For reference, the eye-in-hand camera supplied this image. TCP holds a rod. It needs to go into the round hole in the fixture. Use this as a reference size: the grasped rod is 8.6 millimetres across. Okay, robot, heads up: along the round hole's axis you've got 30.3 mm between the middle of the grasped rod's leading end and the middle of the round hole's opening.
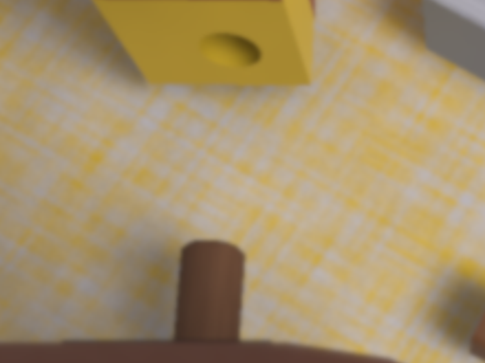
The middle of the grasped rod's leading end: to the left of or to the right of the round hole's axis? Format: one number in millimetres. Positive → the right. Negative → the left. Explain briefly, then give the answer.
Tip at [213, 248], round hole at [230, 50]
Gap along the axis ≈ 30.3 mm
Pushed straight in, it lands at [228, 53]
Its miss has a component of 1.3 px to the left
Scale that way ≈ 7.19 px/mm
Offset = 1.3 / 7.19 = 0.2 mm
=> -0.2

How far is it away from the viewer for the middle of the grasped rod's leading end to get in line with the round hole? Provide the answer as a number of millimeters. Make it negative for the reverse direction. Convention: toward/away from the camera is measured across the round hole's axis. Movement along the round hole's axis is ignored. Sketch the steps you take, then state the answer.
Tip at [213, 248], round hole at [230, 50]
Gap along the axis ≈ 30.3 mm
Pushed straight in, it lands at [228, 53]
Its miss has a component of 2.8 px away from the viewer
Scale that way ≈ 3.67 px/mm
Offset = 2.8 / 3.67 = 0.8 mm
=> -0.8
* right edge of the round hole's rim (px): [261, 55]
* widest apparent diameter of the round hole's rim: 63 px
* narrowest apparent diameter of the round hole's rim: 32 px
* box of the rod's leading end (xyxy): [186, 239, 240, 256]
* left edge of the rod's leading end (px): [186, 245]
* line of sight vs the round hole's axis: 59°
